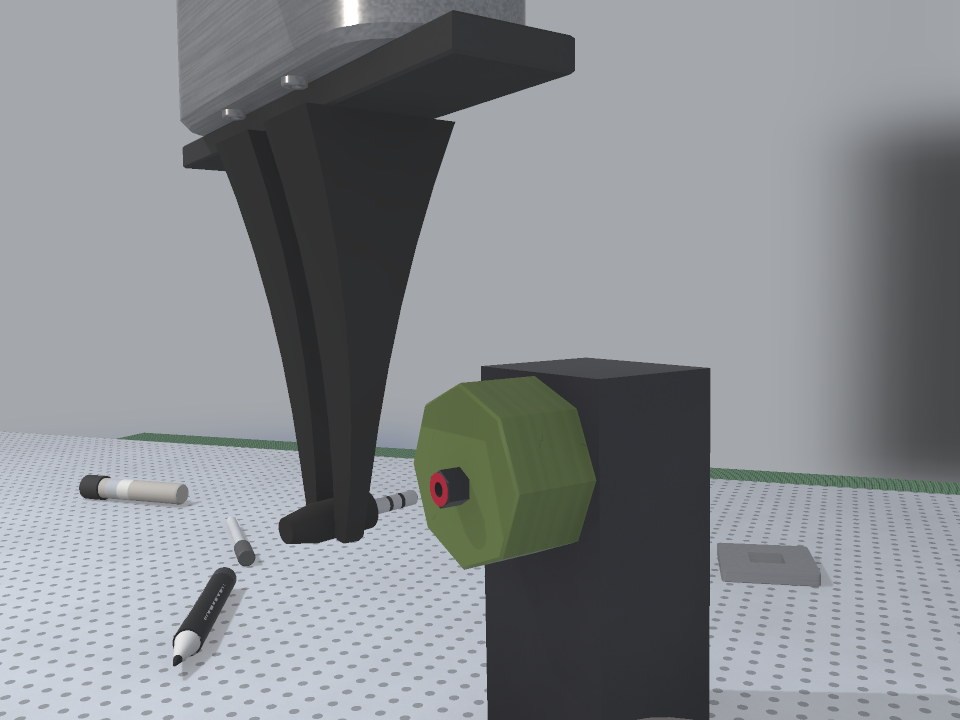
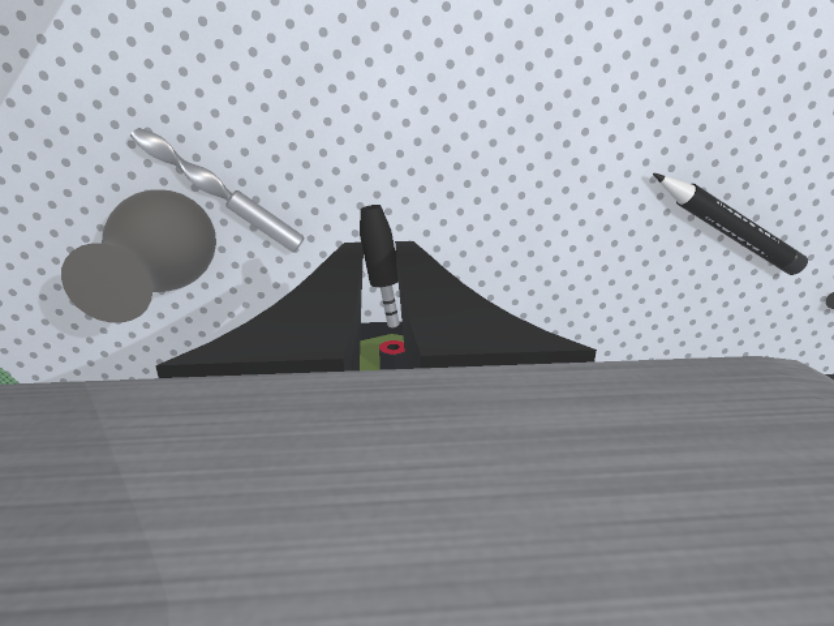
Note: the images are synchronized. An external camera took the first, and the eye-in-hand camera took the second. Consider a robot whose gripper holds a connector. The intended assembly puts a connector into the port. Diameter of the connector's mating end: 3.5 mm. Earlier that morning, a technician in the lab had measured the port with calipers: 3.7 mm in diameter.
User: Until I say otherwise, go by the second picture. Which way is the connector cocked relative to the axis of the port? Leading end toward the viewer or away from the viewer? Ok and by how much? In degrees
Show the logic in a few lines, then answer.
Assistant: If it were straight, the connector would be seen about 64° from end-on
It's seen about 65° from end-on
Its rear end leans 65 - 64 = 1° away from the viewer, so its leading end points toward the viewer
=> 1 degree toward
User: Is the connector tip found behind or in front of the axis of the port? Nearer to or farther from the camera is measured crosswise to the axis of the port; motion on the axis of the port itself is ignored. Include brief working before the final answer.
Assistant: The second picture: leading end at (393, 325), port at (393, 347)
The first picture: leading end at (414, 496), port at (438, 489)
Let g be the gap along the axis, d the offset away from the second picture's camera, and s the offset to the right in the second picture
s ≈ 0.3 mm
In the second picture it looks 6.1 mm out along the axis: 0.88 g + 0.48 d = 6.1
In the first picture it looks 0.7 mm across the axis (down is positive): 0.96 d - 0.29 s = 0.7
Solving: g = 6.5 mm, d = 0.8 mm
=> behind
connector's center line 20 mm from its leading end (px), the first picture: (344, 515)
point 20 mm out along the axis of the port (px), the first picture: (364, 502)
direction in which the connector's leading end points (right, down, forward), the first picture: [0.72, -0.10, 0.68]
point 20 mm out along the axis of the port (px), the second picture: (392, 283)
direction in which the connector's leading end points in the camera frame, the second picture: [0.16, 0.90, 0.40]
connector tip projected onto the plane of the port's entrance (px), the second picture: (394, 345)
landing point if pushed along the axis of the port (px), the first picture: (438, 492)
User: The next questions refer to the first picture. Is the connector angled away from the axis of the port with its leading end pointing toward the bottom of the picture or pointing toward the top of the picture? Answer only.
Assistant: up
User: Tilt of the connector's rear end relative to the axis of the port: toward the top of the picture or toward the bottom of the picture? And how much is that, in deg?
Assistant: 4 degrees down
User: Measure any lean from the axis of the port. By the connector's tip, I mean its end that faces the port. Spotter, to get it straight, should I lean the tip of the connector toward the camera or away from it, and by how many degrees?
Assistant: Toward the camera, 8°
